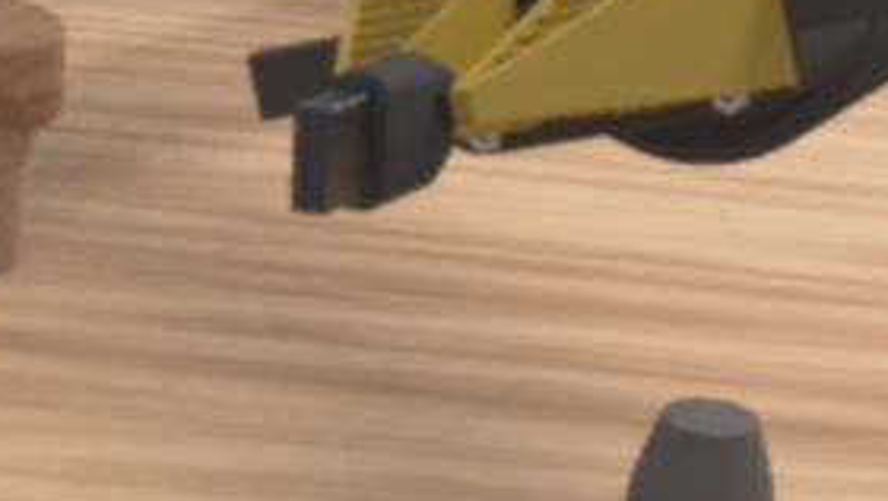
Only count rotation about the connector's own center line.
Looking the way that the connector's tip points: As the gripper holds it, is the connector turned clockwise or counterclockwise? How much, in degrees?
counterclockwise, 16°

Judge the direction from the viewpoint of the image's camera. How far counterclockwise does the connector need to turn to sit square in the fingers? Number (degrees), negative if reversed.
16

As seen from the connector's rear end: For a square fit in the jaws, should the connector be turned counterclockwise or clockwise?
clockwise
